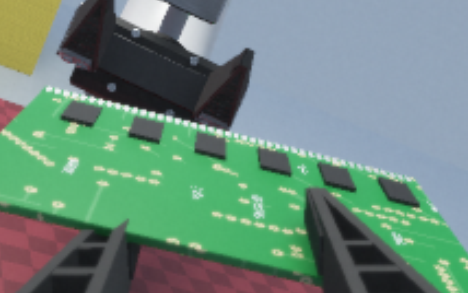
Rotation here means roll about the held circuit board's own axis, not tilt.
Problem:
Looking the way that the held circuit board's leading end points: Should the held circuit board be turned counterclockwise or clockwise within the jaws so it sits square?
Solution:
Counterclockwise

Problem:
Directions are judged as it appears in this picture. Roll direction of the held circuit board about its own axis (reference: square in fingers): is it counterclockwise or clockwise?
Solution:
Clockwise

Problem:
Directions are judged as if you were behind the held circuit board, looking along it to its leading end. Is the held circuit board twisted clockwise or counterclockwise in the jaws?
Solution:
Clockwise
